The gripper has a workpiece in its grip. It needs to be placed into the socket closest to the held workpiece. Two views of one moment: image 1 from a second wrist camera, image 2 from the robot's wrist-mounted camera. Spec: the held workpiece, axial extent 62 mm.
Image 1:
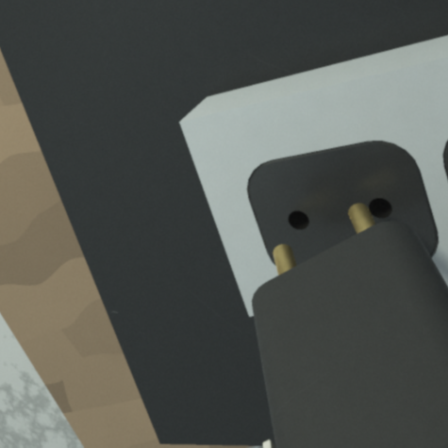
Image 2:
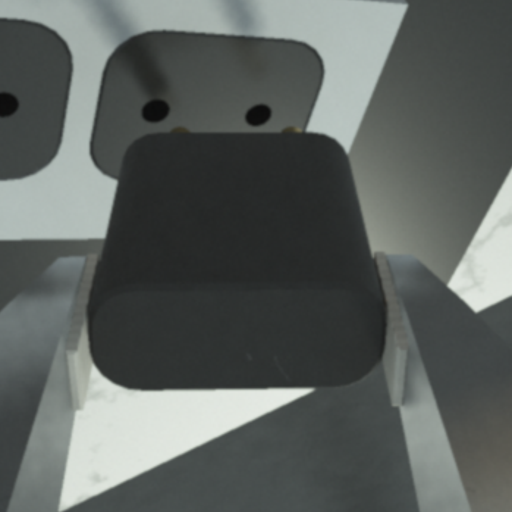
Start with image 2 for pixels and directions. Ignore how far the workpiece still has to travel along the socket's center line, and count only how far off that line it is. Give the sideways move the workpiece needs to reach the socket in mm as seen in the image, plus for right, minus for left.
-2.8 mm
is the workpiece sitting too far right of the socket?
yes
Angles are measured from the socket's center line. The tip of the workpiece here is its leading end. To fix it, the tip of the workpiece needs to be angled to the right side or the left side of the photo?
It needs to be angled to the left side.
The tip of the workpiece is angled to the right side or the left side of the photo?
It is angled to the right side.
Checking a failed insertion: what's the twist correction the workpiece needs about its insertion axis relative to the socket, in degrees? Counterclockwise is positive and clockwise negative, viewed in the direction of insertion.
-13°
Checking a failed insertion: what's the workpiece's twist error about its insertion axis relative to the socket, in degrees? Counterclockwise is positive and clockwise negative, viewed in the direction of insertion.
13°
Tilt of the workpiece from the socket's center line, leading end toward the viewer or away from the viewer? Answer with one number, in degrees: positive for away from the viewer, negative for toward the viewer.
22
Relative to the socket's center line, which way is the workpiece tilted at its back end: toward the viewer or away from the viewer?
toward
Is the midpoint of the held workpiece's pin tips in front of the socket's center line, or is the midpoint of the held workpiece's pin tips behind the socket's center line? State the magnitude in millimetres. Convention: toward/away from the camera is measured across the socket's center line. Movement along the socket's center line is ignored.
1.5 mm behind
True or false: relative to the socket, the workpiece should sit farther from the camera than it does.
False
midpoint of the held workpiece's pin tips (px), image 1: (319, 230)
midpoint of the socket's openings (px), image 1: (338, 214)
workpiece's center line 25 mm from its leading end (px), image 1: (347, 310)
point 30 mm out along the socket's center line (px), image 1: (313, 286)
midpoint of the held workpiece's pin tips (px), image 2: (236, 137)
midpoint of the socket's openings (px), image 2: (208, 113)
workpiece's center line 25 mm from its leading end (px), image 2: (236, 202)
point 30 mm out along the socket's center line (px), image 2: (256, 232)
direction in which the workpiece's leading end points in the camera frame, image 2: [-0.04, -0.53, 0.85]
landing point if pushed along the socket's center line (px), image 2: (225, 113)
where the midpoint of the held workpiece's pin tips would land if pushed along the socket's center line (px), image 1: (324, 217)
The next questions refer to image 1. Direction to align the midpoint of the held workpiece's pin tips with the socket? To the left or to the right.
right
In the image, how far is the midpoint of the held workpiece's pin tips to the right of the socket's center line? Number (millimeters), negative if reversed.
-2.6
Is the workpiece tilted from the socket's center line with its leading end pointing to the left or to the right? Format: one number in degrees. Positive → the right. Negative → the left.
-23
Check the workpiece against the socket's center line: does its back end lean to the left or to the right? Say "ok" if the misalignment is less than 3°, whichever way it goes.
right
